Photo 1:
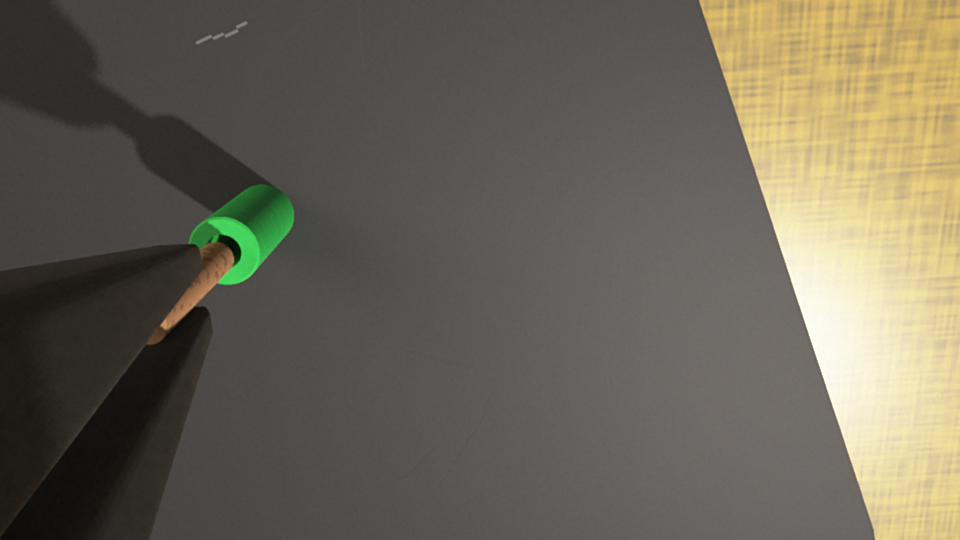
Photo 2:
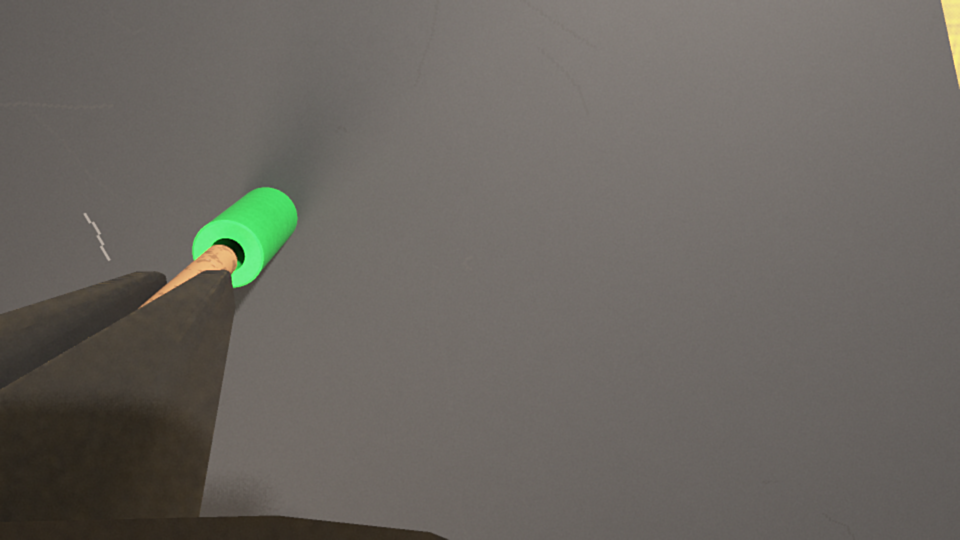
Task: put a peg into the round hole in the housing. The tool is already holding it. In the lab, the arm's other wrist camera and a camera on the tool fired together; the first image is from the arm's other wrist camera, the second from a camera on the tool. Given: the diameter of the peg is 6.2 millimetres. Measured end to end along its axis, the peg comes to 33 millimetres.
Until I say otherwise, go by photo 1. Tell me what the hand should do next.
It's lined up and straight, so push it straight in.
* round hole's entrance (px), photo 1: (223, 251)
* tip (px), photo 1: (217, 258)
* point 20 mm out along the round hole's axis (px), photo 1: (186, 286)
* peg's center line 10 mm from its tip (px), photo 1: (198, 275)
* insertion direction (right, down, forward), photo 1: [-0.01, -0.31, 0.95]
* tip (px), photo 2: (220, 260)
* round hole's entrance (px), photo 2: (227, 254)
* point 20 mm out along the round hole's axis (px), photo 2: (190, 290)
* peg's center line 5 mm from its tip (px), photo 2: (211, 269)
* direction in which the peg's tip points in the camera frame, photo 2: [-0.01, -0.31, 0.95]
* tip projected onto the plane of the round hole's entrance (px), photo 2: (227, 254)
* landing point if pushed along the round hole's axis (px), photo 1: (224, 251)

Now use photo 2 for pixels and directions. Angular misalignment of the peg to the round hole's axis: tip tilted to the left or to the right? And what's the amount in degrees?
0°
